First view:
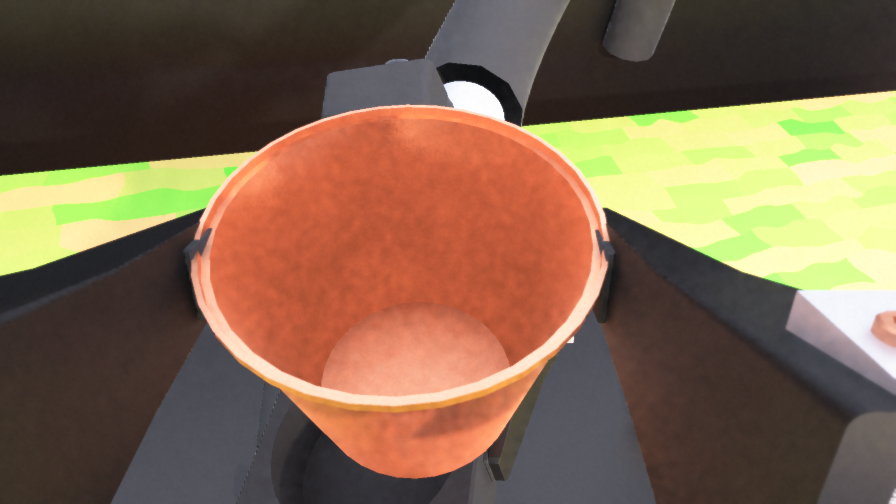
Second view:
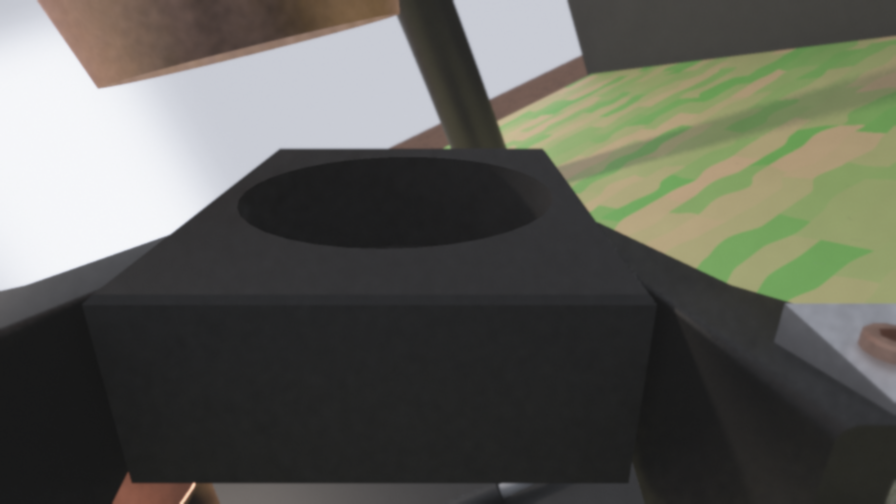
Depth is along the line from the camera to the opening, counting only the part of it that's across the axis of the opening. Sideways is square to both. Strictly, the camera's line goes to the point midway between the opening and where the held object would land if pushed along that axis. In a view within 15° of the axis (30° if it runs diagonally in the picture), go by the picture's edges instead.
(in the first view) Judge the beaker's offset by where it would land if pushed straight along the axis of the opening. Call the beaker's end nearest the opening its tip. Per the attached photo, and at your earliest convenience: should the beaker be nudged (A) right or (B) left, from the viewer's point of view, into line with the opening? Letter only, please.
B
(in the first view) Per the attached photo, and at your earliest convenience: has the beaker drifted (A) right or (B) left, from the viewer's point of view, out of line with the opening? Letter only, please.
A
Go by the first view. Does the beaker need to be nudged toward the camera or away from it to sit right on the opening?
Away from it
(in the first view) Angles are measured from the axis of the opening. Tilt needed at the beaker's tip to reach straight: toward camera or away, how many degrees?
Toward, 9°
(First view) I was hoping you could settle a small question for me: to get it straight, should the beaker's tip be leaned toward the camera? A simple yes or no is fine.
Yes
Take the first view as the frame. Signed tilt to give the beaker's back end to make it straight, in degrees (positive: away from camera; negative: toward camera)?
+9°
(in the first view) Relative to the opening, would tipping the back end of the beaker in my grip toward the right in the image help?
No
